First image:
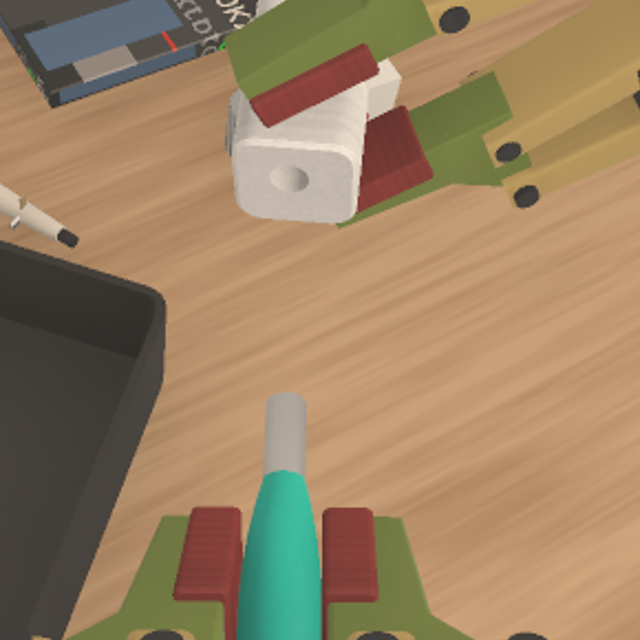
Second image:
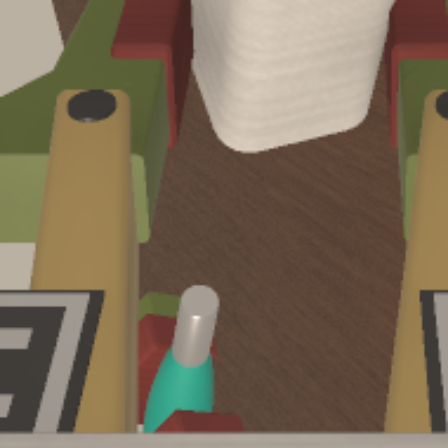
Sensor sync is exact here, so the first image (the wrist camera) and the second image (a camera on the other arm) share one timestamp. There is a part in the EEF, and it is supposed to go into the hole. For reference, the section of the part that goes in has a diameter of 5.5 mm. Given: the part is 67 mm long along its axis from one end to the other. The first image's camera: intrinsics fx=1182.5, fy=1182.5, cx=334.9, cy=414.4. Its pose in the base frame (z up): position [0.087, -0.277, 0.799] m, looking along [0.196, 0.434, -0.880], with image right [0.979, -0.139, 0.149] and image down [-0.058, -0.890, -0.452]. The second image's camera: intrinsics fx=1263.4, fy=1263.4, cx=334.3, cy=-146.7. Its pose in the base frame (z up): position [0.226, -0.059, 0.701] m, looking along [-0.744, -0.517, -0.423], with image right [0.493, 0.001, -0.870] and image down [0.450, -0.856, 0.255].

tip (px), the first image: (286, 403)
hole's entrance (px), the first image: (289, 179)
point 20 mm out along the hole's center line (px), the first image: (274, 282)
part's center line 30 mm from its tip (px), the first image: (280, 608)
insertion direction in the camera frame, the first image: [0.09, -0.87, 0.48]
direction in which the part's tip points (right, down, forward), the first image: [0.00, -0.83, 0.55]
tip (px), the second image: (200, 301)
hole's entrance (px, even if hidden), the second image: (261, 75)
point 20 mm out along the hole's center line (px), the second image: (247, 167)
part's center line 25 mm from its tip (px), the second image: (181, 397)
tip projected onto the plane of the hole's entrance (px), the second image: (221, 118)
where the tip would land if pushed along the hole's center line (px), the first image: (318, 153)

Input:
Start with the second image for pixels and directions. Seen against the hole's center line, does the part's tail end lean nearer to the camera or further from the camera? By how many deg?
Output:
nearer, 7°

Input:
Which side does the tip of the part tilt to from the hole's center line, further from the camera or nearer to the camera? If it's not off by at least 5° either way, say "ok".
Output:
further

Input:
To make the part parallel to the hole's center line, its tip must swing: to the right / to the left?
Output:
left

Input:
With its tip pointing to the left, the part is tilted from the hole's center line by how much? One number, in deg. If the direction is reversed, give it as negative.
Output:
-2

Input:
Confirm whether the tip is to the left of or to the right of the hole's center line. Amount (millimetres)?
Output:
left, 4 mm

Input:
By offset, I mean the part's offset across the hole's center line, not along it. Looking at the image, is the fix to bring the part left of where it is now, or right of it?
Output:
The fix is to bring it right.

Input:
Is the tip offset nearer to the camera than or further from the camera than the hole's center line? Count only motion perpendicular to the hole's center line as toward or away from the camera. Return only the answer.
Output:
nearer

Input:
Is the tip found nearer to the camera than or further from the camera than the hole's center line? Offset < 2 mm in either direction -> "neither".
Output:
nearer

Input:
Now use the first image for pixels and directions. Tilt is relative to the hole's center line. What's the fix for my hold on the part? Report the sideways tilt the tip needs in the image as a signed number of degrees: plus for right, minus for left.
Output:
5°

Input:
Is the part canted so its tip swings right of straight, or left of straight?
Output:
Left
